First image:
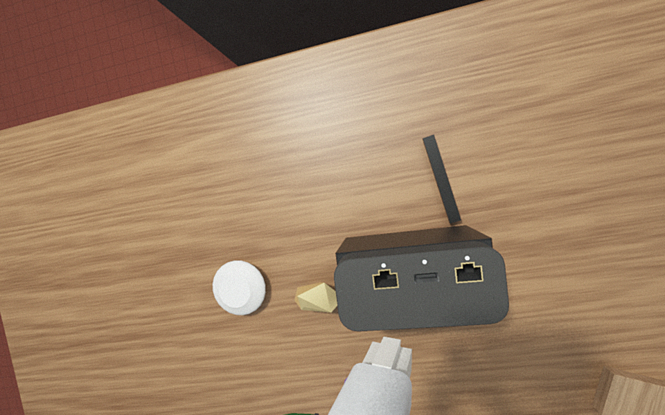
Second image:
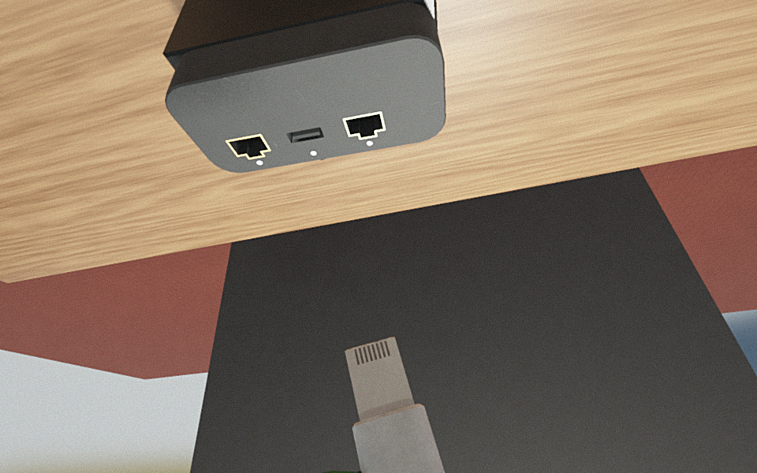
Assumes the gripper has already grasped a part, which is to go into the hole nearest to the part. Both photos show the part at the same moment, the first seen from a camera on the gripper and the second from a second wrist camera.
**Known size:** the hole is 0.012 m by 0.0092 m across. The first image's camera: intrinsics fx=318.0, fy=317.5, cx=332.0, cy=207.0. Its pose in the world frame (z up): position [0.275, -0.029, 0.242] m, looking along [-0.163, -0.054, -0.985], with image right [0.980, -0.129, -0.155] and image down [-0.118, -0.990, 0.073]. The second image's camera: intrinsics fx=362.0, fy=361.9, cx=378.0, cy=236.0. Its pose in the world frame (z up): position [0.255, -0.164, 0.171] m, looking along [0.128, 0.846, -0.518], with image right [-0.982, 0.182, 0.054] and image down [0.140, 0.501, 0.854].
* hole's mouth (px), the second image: [364, 124]
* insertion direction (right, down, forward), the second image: [-0.05, -0.85, 0.52]
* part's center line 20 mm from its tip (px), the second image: [394, 441]
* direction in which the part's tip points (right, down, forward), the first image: [0.36, -0.10, 0.93]
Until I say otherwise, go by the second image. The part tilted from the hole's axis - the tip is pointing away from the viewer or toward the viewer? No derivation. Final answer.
away
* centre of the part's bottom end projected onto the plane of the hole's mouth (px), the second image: [361, 125]
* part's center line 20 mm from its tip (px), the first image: [376, 399]
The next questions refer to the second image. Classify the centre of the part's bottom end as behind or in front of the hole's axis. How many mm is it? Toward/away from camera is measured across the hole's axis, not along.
behind, 0.5 mm
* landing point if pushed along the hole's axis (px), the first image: [387, 280]
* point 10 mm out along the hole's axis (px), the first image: [385, 287]
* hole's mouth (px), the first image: [385, 281]
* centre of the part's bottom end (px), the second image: [370, 347]
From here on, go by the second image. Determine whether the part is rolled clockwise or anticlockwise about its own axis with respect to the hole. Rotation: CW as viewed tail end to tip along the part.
clockwise
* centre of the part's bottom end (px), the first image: [391, 355]
